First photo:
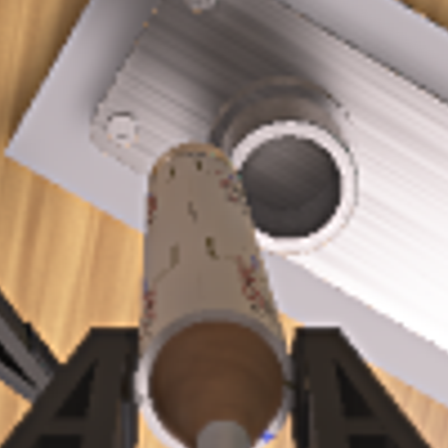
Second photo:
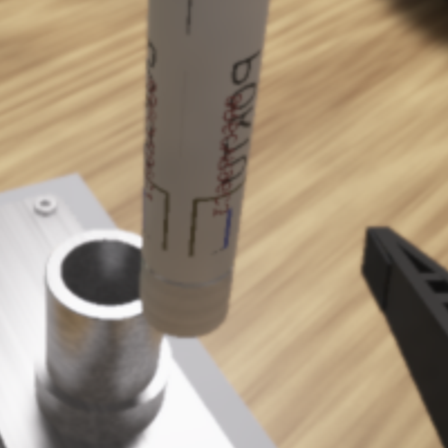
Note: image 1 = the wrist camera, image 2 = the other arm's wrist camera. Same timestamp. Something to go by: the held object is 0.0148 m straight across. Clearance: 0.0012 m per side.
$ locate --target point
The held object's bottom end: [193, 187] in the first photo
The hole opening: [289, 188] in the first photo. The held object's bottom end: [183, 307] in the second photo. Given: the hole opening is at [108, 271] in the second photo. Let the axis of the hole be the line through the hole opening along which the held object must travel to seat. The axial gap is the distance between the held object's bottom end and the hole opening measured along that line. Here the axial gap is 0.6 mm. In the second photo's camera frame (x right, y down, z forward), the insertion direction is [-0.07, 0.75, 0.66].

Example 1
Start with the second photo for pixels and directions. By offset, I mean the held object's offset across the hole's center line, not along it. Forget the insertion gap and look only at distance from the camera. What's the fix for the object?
Move it away from the camera.
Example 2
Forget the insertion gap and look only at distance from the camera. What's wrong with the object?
Too close to the camera.
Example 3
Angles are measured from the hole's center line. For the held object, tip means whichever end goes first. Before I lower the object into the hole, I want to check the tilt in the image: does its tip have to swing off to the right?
No
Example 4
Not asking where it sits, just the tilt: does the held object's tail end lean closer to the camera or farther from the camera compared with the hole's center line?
Closer
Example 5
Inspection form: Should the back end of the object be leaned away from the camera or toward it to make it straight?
The back end should be leaned 2° away from the camera.
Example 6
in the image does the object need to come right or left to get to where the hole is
left
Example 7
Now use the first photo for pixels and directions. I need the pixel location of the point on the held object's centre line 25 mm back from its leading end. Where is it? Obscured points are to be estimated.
[196, 215]
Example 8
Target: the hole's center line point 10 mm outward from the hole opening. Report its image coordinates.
[292, 202]
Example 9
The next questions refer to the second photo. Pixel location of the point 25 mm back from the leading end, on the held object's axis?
[193, 194]
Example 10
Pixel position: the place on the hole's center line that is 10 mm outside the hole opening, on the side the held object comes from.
[111, 228]
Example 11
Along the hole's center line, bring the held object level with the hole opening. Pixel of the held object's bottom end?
[183, 309]
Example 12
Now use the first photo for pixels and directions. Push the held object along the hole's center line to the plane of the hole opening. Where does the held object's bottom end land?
[193, 186]
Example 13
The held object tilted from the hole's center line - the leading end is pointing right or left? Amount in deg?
2° left
